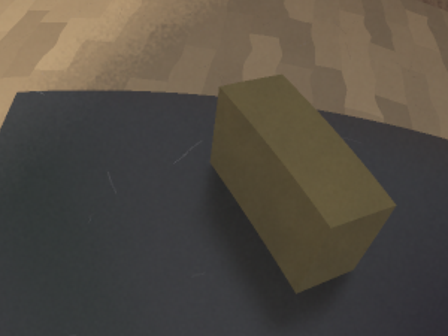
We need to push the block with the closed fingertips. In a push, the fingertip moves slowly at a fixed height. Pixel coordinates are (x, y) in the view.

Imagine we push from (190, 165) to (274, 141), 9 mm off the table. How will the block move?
It slides, and turns clockwise by about 25° (seen from above).
